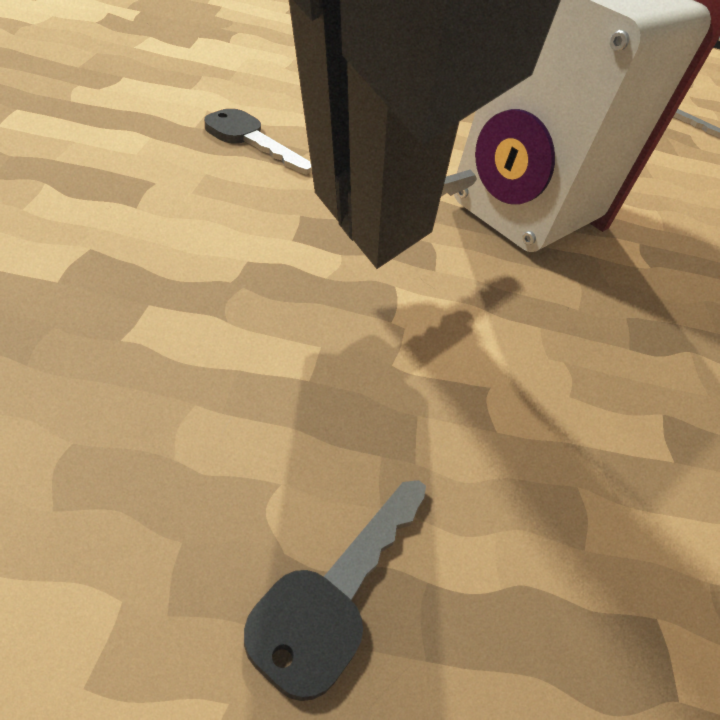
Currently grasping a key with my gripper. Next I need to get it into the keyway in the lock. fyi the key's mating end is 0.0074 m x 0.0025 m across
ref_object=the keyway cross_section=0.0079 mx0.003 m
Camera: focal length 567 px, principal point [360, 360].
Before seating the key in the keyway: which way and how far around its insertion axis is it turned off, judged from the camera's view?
clockwise 15°

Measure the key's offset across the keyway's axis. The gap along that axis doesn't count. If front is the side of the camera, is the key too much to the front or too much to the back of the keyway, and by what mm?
Too much to the back, 0.8 mm.

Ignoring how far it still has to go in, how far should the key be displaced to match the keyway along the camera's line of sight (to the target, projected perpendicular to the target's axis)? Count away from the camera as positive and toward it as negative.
-0.8 mm

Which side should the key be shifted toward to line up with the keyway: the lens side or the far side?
the lens side

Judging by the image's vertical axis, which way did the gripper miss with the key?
Down

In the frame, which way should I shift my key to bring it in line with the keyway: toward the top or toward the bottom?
top

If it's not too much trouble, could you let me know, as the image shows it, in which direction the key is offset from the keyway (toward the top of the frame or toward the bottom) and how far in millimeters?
Toward the bottom of the frame, 1.7 mm

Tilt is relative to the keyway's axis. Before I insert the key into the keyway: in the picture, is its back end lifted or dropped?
Lifted

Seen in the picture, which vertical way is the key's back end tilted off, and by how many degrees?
Up, 3°

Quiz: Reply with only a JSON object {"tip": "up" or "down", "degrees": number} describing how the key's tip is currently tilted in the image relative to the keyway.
{"tip": "down", "degrees": 3}
